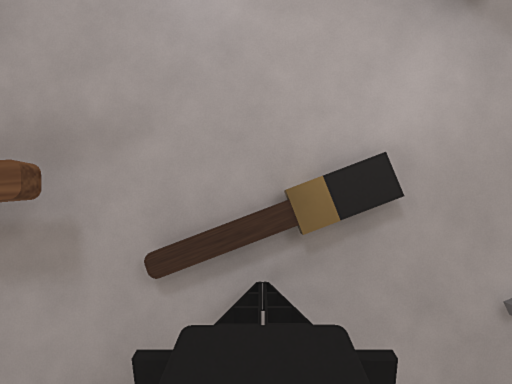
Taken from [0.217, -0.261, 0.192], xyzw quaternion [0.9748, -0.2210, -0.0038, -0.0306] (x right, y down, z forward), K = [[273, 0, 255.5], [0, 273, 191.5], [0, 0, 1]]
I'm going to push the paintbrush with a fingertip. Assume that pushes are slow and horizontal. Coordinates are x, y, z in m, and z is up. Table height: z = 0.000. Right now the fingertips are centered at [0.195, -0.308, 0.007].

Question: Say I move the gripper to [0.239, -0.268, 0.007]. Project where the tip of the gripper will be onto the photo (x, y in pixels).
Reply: [294, 202]

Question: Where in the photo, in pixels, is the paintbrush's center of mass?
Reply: [285, 215]

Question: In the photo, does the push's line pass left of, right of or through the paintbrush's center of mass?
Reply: Through it

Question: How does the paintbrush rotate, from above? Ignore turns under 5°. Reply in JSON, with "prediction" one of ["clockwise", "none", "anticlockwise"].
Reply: {"prediction": "none"}
